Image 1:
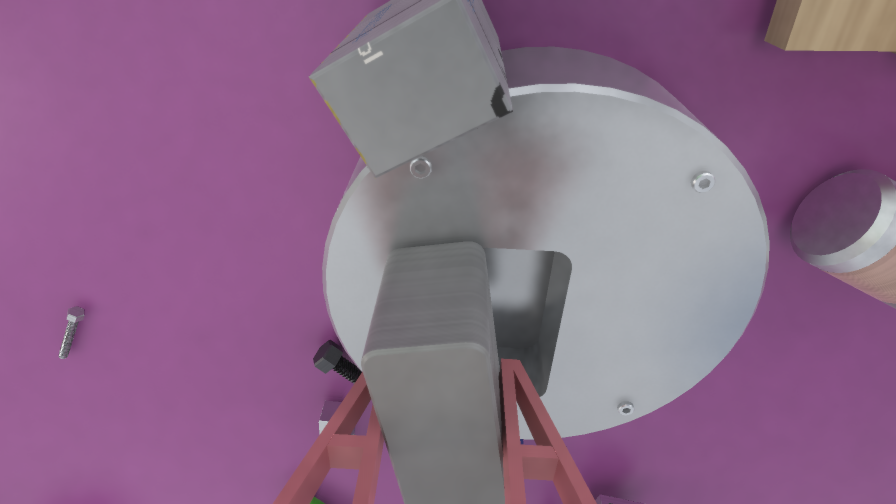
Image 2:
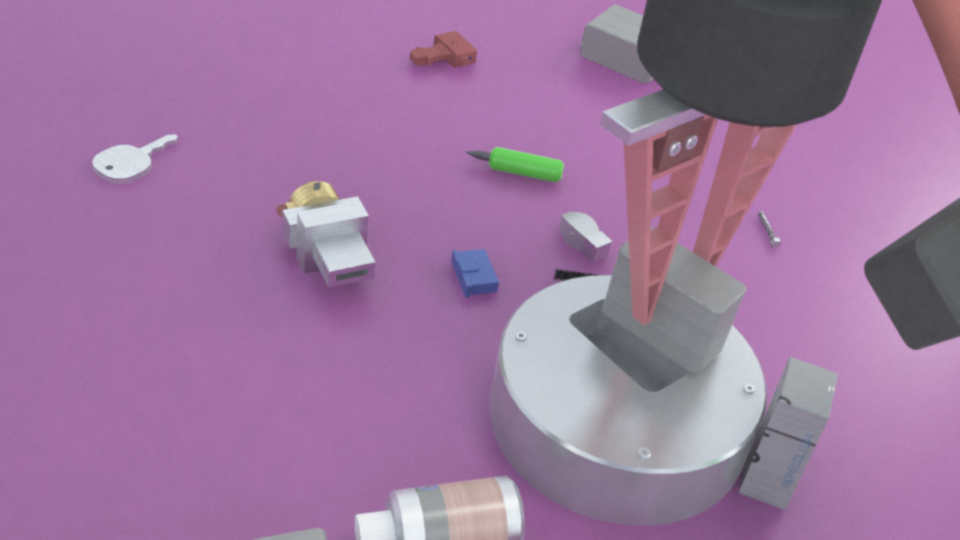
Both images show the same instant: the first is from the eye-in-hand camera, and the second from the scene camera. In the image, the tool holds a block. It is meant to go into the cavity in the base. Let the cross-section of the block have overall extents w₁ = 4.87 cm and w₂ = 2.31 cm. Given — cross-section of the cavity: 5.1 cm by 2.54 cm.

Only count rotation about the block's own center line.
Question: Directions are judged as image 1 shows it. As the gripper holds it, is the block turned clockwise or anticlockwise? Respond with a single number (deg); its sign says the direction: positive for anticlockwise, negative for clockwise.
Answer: 10
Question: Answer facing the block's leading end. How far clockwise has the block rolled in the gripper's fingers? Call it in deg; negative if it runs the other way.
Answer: 10
